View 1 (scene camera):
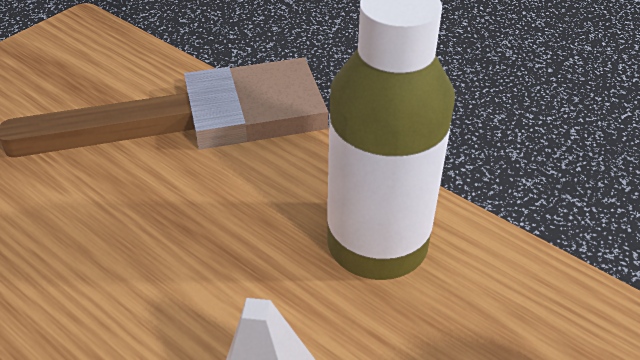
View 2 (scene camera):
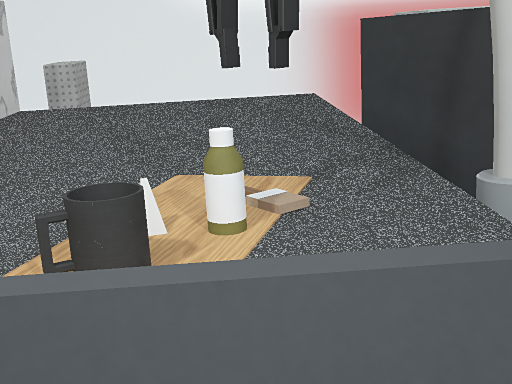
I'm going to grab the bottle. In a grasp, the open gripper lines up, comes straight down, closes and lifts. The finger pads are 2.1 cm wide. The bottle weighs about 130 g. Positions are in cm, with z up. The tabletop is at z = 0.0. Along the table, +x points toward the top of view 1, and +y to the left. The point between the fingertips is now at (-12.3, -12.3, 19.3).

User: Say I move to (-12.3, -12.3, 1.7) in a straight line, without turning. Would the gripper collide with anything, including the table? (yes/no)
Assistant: yes
